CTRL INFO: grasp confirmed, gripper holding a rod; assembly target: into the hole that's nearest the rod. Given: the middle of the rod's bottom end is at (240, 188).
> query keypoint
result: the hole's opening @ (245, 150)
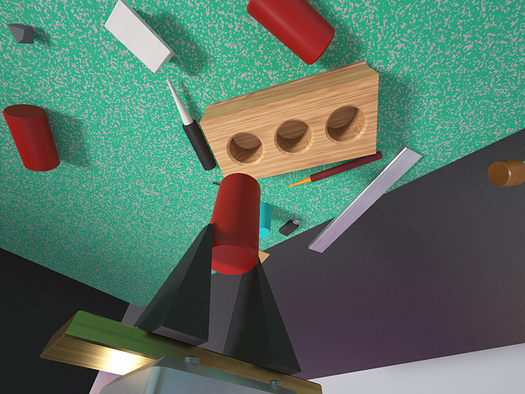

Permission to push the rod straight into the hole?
Yes. It's lined up and straight, so slide it straight in.
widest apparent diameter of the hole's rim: 34 px
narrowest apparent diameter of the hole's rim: 30 px
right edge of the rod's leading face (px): (258, 191)
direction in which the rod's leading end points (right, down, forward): [0.02, -0.65, 0.76]
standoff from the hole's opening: 53 mm
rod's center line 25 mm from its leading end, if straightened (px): (236, 214)
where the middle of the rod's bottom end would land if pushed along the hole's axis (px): (245, 150)
